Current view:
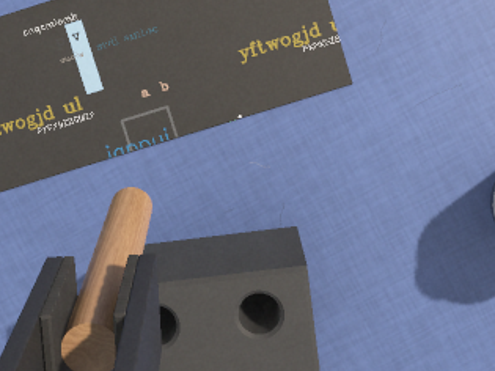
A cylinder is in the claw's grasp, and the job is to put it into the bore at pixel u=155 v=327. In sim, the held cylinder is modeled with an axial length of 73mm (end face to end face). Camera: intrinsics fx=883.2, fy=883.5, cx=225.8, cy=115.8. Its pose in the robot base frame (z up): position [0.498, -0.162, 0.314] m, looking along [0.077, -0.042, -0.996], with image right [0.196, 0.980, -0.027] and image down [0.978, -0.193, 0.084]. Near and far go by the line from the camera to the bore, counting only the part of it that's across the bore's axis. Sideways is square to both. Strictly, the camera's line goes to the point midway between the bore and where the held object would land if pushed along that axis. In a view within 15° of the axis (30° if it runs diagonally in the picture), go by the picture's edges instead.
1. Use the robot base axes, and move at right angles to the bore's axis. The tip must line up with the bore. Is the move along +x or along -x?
+x

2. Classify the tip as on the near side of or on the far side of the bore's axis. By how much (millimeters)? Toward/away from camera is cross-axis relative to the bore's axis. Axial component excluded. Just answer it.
37 mm to the near side

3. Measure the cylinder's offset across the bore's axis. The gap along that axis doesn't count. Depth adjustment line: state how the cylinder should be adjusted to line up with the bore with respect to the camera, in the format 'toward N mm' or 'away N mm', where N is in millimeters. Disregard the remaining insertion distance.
away 37 mm

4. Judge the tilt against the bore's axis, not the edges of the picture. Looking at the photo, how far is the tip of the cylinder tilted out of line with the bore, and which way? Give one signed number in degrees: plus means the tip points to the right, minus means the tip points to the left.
-6°

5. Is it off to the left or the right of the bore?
left

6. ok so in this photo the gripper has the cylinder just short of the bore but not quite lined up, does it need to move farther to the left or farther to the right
farther to the right

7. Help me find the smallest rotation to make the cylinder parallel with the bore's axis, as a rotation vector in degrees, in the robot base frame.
[0, -10, 0]

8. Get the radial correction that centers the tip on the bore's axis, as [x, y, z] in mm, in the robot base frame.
[41.5, -5.3, 0.0]

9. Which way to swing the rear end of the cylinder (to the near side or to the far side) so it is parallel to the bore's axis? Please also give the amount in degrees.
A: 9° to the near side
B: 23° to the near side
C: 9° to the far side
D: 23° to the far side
A

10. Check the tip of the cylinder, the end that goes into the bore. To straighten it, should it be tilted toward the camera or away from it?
Away from it

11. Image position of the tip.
(131, 206)

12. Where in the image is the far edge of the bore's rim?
(146, 345)

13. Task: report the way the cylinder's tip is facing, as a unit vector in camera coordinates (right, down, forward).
[0.00, -0.26, 0.97]

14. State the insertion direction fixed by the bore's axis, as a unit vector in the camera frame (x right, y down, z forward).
[0.03, -0.08, 1.00]

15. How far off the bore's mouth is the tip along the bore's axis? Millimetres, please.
29 mm

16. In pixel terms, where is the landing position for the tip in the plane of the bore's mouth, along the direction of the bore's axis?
(144, 188)
